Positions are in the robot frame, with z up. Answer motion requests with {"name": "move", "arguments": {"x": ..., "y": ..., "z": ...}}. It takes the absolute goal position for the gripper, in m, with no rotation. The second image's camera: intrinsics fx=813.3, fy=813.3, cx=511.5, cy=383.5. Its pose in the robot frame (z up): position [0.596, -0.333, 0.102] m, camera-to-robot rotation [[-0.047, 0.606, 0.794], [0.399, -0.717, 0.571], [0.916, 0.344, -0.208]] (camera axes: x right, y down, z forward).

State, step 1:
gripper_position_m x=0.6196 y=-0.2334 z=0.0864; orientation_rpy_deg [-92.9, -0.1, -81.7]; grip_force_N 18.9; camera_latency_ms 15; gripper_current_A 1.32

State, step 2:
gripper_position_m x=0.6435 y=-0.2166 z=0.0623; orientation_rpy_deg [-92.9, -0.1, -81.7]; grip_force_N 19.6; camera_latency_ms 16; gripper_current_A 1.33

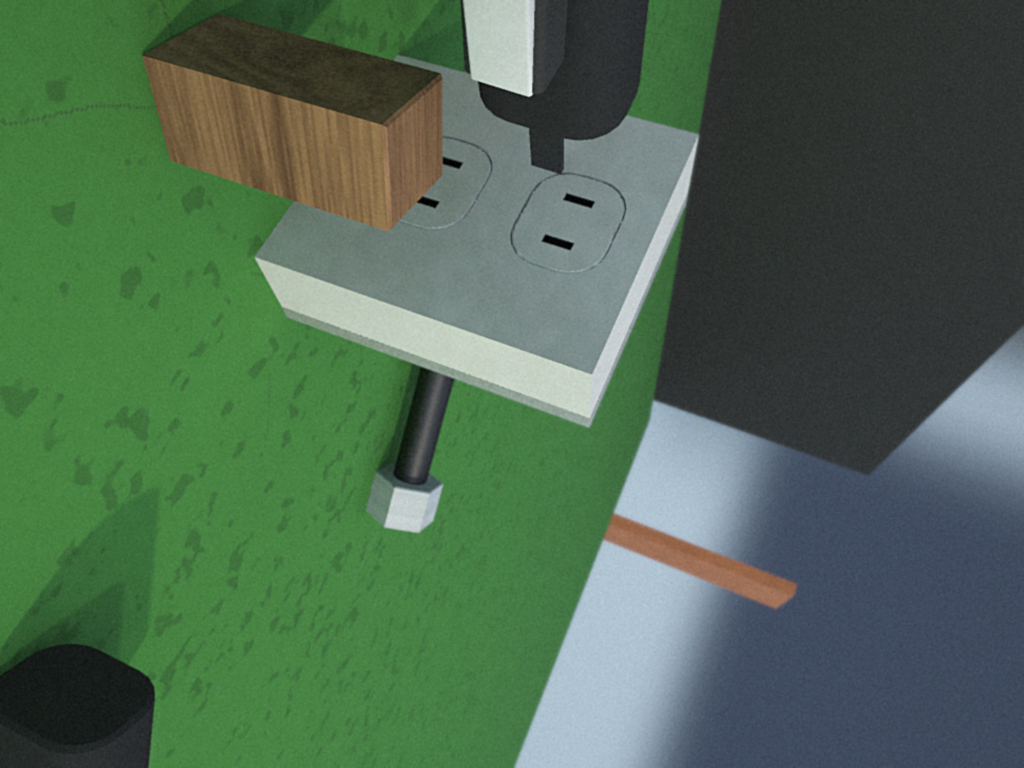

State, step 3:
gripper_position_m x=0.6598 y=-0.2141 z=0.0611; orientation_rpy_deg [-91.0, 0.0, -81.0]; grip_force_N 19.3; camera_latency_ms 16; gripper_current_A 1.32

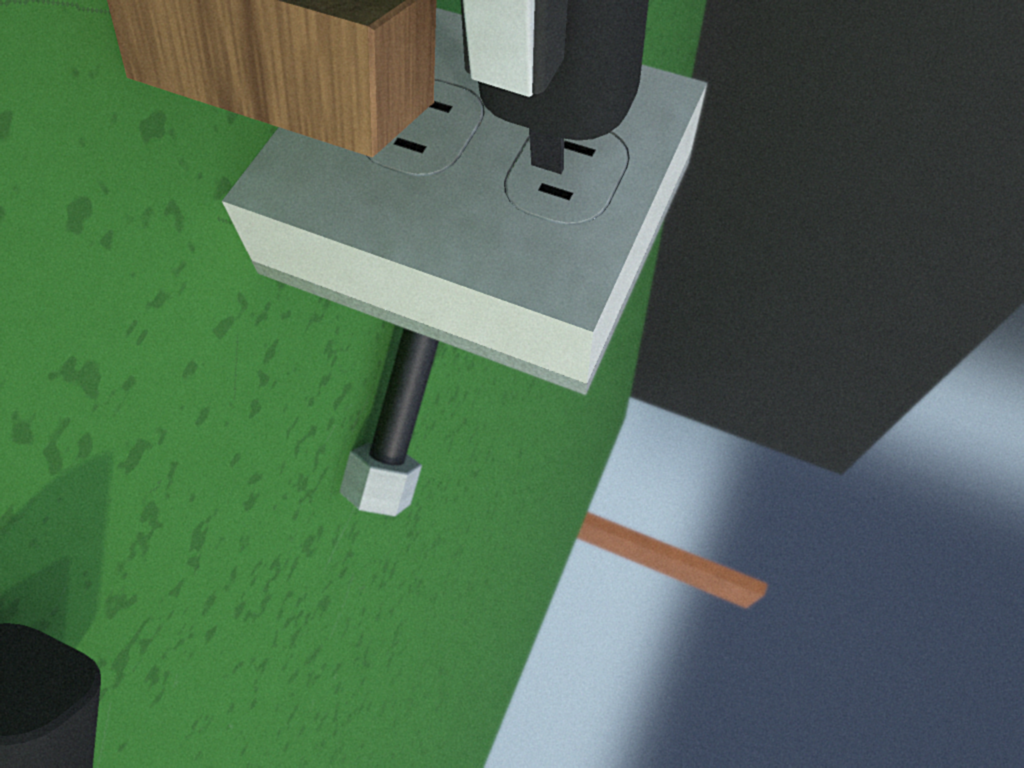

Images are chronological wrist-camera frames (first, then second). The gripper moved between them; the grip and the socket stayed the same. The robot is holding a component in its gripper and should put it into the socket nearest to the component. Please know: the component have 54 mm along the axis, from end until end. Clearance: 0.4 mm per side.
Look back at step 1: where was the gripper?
x=0.6196 y=-0.2334 z=0.0864

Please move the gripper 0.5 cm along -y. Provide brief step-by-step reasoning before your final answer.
Now at x=0.6598 y=-0.2141 z=0.0611
Move by x=0.0000 y=-0.0050 z=0.0000
x: 0.6598 + 0.0000 = 0.6598
y: -0.2141 - 0.0050 = -0.2191
z: 0.0611 + 0.0000 = 0.0611
Answer: {"name": "move", "arguments": {"x": 0.6598, "y": -0.2191, "z": 0.0611}}

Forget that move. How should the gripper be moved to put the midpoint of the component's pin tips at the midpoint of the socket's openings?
{"name": "move", "arguments": {"x": 0.6677, "y": -0.2112, "z": 0.0624}}

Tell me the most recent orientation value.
[-91.0, 0.0, -81.0]
